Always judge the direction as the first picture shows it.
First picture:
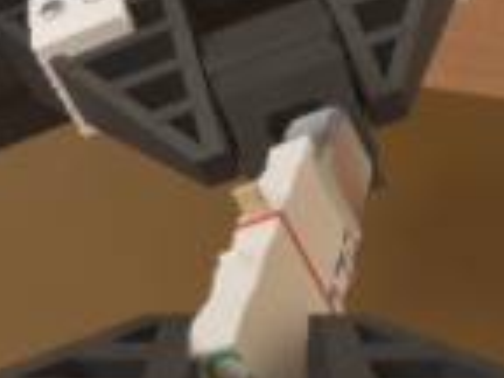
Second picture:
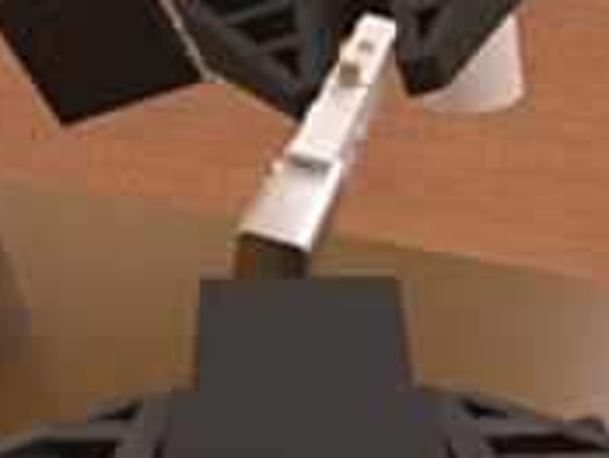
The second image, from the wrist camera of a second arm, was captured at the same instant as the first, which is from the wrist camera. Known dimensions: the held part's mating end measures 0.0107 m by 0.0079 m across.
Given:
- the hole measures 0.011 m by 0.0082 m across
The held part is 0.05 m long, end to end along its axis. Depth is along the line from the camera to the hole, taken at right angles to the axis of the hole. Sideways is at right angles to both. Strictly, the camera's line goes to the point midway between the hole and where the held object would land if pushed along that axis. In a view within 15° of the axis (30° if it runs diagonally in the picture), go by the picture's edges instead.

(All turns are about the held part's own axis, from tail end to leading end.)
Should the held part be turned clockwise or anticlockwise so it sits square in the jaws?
Clockwise

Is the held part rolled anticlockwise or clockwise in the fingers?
Anticlockwise
